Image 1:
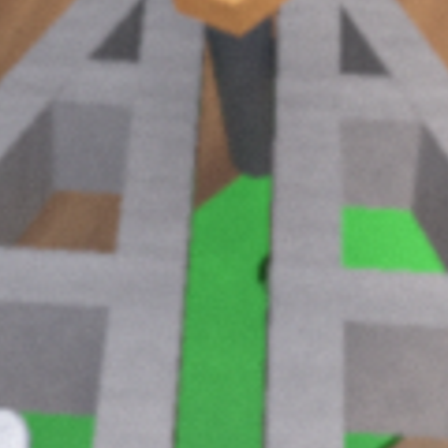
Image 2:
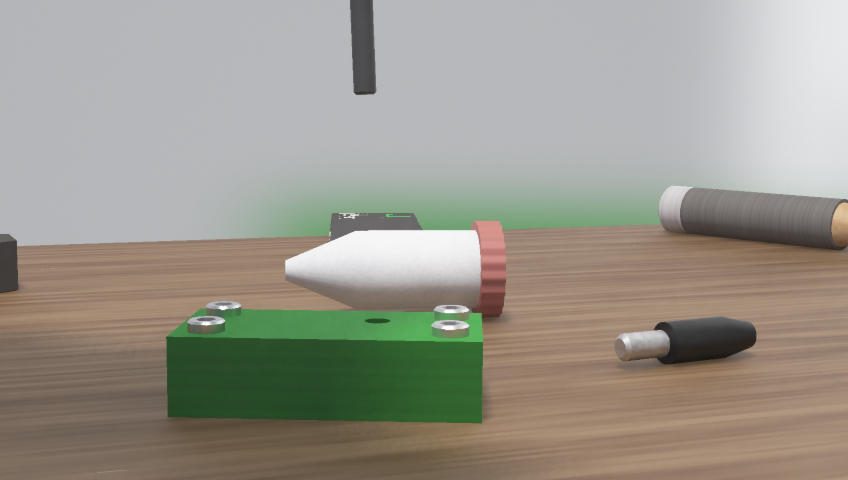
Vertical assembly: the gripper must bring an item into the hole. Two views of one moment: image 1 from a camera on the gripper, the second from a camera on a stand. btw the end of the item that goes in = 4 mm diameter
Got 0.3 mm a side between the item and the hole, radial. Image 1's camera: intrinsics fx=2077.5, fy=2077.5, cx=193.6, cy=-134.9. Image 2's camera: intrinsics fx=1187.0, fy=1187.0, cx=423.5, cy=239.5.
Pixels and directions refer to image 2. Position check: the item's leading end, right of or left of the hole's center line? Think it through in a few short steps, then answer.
Tip at (365, 94), hole at (377, 320)
Gap along the axis ≈ 40.1 mm
Pushed straight in, it lands at (364, 318)
Its miss has a component of 13.0 px left
Scale that way ≈ 5.57 px/mm
Offset = 13.0 / 5.57 = 2.3 mm
Answer: left
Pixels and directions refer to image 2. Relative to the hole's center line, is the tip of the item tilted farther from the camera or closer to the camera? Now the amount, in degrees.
closer, 3°
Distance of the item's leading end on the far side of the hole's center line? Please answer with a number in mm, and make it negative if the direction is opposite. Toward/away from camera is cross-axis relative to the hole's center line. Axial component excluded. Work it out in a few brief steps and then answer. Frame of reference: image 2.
Image 2: tip at (365, 94), hole at (377, 320)
Image 1: tip at (257, 152), hole at (283, 274)
Let g be the gap along the axis, d the offset away from image 2's camera, and s the offset to the right in image 2
s ≈ -2.3 mm
In image 2 it looks 39.8 mm out along the axis: 0.98 g + 0.19 d = 39.8
In image 1 it looks -3.2 mm across the axis (right is positive): -0.79 d + 0.61 s = -3.2
Solving: g = 40.2 mm, d = 2.3 mm
Answer: 2.3
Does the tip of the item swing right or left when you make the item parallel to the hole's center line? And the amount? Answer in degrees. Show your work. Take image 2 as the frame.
Tip at (365, 94)
10 mm back along its center line: (362, 37)
If it were straight, that would be at (365, 36)
The difference has a component of 2.5 px left
At about 5.71 px/mm, that's 2.5 / 5.71 = 0.4 mm
Its top leans asin(0.4 / 10) = 2° that way, so its tip points right
Answer: left, 2°
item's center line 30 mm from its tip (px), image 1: (236, 8)
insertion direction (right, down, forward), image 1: [0.00, 0.39, 0.92]
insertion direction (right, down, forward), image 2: [-0.01, 0.99, 0.13]
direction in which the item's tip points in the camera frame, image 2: [0.04, 1.00, 0.08]
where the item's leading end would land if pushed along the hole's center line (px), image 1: (246, 273)
